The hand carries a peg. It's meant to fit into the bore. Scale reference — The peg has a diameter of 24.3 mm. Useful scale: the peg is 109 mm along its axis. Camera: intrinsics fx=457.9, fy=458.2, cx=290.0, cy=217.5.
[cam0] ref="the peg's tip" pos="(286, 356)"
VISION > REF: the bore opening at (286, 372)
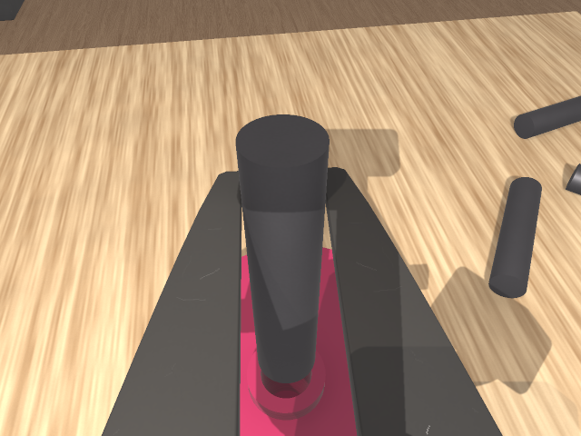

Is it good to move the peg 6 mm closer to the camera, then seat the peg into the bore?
No. That move goes the wrong way. Swing the peg's rear end 4.0 deg closer to the camera, pivoting on its tip. Shift the peg 6 mm farther from the camera. Then slide it straight in.

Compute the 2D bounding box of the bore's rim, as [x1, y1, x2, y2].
[260, 349, 311, 398]

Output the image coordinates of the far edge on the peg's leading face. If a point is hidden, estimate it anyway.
(286, 331)

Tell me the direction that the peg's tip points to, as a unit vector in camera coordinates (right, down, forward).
[0.00, 0.72, 0.69]

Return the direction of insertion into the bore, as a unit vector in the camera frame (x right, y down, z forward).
[0.00, 0.67, 0.74]

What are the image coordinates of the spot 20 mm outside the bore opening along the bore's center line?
(285, 353)

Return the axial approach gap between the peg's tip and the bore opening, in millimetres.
31 mm

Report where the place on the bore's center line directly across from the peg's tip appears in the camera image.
(285, 342)

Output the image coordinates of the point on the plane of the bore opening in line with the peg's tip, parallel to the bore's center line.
(286, 385)
